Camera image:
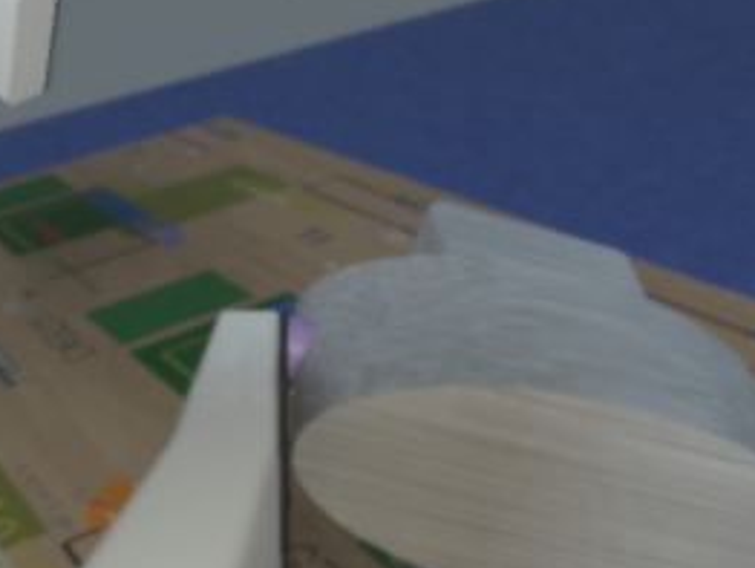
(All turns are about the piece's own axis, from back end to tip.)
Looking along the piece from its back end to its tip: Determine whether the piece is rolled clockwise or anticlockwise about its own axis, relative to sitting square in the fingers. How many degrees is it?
16.9° clockwise
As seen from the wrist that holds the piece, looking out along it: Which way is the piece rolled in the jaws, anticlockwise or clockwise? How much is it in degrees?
16.9° clockwise
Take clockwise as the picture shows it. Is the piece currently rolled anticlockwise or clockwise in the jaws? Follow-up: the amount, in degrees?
16.9° clockwise
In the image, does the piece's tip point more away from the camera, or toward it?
away
